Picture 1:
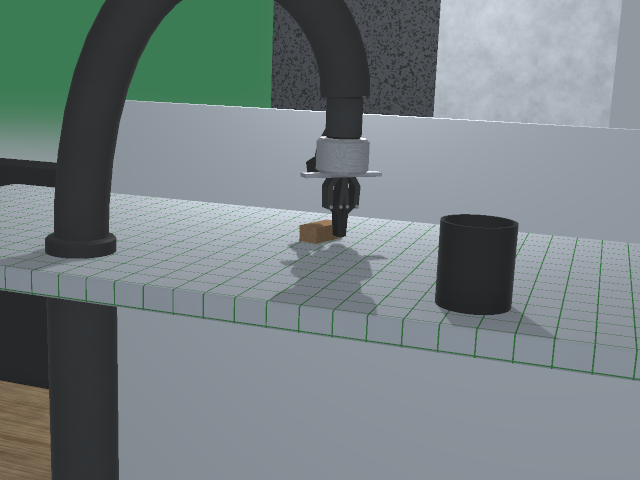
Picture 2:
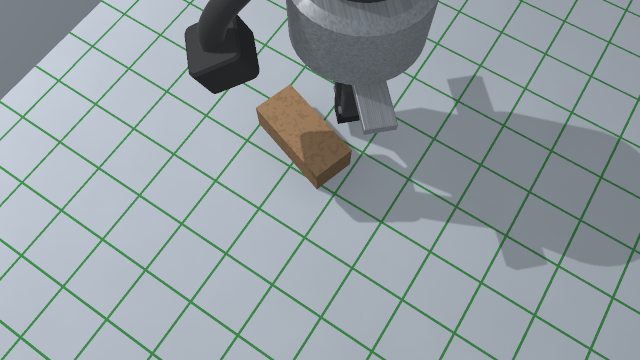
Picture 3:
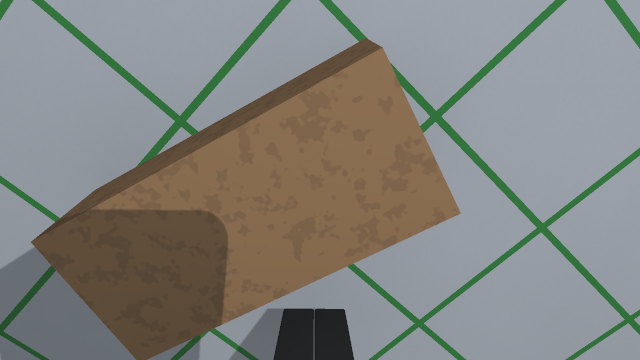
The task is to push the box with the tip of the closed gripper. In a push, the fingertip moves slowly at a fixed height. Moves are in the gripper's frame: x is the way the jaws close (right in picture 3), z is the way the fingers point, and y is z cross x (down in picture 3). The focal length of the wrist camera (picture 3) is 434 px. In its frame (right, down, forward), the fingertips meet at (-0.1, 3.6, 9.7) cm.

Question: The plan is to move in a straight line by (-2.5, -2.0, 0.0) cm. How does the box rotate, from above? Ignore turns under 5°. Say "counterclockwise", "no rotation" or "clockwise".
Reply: clockwise

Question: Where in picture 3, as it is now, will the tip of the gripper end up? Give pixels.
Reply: (194, 262)

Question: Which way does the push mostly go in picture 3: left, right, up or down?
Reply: left
